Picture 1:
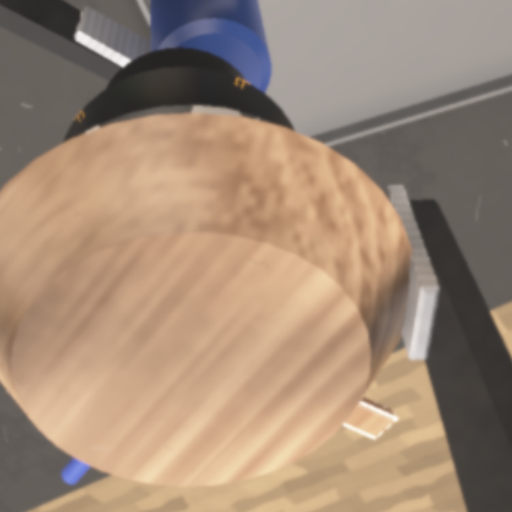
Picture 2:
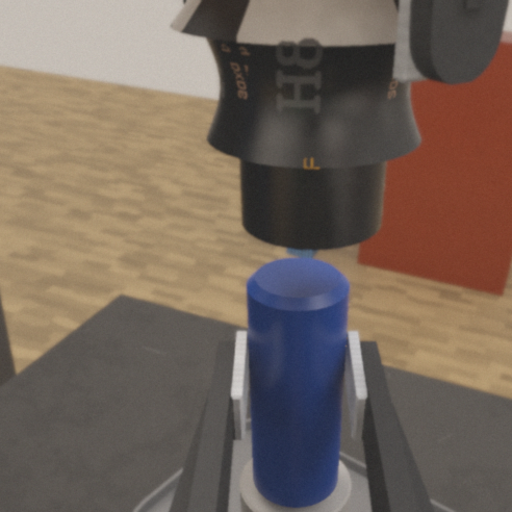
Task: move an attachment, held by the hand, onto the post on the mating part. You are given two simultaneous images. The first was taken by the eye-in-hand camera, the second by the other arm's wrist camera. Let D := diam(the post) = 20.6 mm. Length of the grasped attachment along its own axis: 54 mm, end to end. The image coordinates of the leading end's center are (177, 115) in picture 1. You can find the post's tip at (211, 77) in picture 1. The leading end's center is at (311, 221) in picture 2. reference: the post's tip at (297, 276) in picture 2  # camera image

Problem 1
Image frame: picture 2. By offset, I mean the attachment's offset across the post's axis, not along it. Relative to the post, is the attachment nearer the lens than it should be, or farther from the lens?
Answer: Nearer
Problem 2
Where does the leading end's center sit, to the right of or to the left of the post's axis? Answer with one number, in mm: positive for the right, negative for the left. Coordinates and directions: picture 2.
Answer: 2.3
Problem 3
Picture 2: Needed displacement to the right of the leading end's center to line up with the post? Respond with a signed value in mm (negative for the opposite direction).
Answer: -2.3
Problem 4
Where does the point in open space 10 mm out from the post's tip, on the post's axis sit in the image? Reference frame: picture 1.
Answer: (215, 109)
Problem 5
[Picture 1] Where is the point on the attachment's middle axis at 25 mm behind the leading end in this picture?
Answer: (182, 213)
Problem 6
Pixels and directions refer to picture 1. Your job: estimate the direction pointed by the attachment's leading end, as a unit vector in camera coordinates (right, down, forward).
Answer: [0.01, -0.56, 0.83]
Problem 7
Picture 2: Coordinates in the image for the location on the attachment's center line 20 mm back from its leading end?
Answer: (313, 105)
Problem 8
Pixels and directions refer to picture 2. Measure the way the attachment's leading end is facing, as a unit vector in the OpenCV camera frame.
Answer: [0.00, 0.86, 0.51]
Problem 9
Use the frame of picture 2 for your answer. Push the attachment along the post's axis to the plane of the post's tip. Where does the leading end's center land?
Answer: (309, 291)
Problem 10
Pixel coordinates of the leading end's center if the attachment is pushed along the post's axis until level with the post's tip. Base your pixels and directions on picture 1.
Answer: (175, 70)
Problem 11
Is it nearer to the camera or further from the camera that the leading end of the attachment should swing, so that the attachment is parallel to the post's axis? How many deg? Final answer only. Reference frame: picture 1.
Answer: 0°
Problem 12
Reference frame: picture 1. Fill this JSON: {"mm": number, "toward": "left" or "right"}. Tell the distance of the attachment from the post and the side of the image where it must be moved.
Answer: {"mm": 6.1, "toward": "right"}
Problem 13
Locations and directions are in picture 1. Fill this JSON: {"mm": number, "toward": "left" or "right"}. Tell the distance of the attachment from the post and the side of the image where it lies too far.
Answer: {"mm": 6.1, "toward": "left"}
